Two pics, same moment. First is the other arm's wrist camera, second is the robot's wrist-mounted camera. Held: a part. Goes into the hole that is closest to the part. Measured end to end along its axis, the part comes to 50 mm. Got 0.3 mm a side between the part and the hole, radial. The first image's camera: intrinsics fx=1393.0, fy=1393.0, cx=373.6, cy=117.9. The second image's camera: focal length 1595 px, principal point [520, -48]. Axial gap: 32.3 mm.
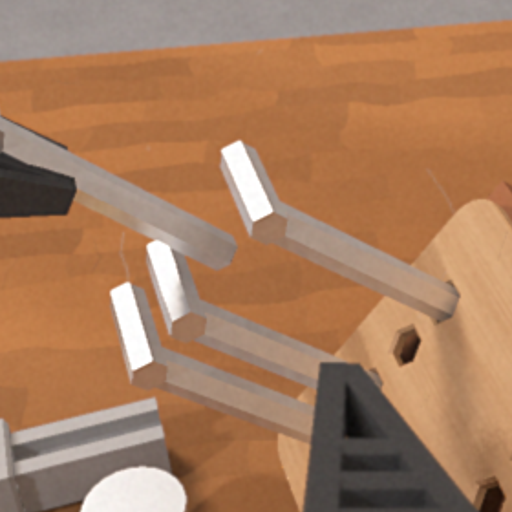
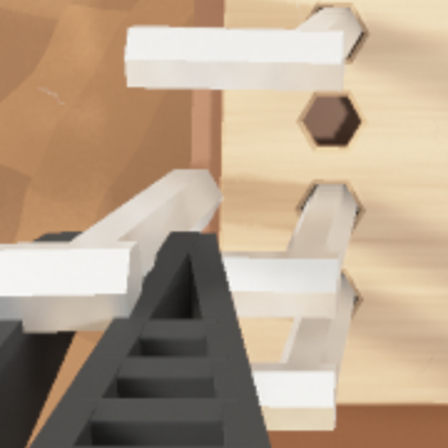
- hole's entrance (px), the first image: [404, 346]
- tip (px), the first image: [226, 254]
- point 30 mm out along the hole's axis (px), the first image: [268, 286]
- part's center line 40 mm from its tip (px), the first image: [19, 150]
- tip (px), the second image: [191, 196]
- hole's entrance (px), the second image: [332, 122]
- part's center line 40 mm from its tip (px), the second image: [107, 269]
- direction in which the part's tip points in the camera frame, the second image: [-0.06, 0.02, 1.00]
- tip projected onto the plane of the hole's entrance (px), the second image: [232, 150]
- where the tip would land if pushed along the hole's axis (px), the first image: [370, 318]
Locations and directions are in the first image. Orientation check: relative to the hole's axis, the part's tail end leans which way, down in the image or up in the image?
up
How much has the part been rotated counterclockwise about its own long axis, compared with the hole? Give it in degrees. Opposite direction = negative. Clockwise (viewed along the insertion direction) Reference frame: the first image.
+2
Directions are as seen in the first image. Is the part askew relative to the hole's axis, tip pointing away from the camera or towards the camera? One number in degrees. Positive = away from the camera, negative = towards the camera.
+1
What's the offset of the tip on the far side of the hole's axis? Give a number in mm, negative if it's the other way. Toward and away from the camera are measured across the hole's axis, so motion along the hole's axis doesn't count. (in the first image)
+11.8
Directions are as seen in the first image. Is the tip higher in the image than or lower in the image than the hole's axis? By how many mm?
higher, 1.9 mm
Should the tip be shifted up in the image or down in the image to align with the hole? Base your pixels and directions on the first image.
down
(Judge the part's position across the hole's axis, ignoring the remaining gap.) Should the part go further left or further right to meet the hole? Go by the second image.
right
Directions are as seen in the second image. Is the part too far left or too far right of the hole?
left
